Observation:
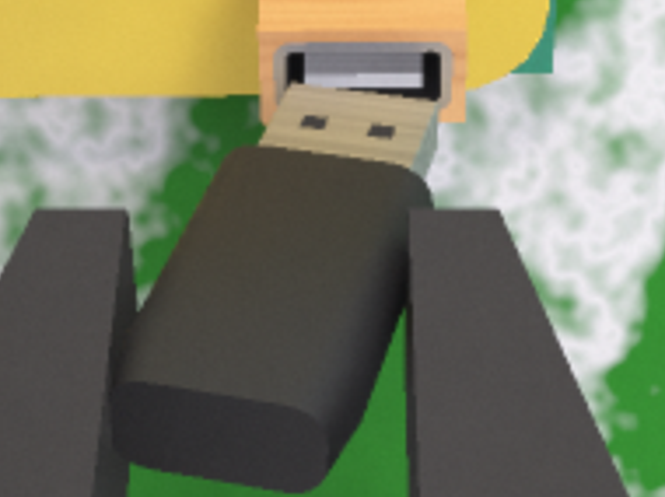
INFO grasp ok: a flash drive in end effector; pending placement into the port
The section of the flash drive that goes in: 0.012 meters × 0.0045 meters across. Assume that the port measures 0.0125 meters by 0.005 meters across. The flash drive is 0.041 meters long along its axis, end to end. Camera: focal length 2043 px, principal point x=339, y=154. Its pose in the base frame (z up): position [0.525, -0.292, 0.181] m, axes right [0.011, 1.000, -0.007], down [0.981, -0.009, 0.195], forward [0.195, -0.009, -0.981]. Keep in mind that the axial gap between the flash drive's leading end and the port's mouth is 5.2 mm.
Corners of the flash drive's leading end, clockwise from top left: x=290, y=80, x=440, y=100, x=437, y=149, x=290, y=129
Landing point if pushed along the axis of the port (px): x=363, y=77
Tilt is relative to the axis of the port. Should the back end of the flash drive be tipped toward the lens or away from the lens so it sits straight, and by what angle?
Away from the lens, 5.3°
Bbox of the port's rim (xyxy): [284, 51, 441, 103]
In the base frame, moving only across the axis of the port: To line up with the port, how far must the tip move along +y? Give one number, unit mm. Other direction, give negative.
0.0
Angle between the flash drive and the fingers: 18.4 degrees
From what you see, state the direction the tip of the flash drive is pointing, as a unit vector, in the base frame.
[-0.34, 0.24, -0.91]
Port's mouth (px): x=363, y=77
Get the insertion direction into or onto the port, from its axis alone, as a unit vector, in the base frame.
[-0.43, 0.00, -0.90]
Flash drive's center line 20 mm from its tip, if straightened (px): x=366, y=280
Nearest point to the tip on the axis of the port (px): x=363, y=115
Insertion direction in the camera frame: [0.00, -0.60, 0.80]
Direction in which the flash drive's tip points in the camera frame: [0.24, -0.51, 0.83]
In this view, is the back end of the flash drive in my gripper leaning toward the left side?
Yes
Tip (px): x=364, y=115
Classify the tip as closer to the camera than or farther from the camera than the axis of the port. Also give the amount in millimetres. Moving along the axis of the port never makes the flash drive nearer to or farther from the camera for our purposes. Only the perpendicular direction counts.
0.0 mm
